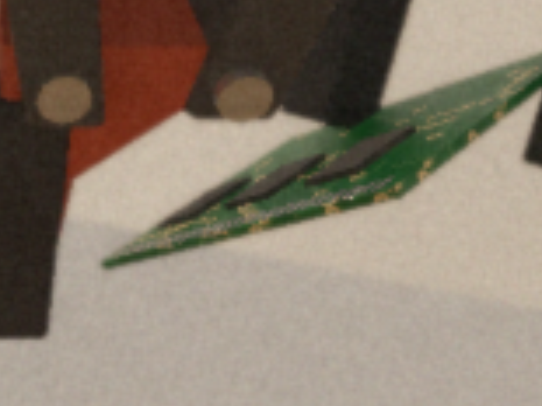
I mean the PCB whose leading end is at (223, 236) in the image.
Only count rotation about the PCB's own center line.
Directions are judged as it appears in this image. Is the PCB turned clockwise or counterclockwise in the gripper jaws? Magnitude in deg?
Counterclockwise, 28 deg

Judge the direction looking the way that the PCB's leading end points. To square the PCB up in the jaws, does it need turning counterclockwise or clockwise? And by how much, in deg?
Counterclockwise, 28 deg

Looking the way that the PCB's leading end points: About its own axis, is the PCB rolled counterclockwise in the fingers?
No

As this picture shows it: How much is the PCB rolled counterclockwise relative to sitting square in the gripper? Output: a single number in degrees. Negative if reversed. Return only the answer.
28
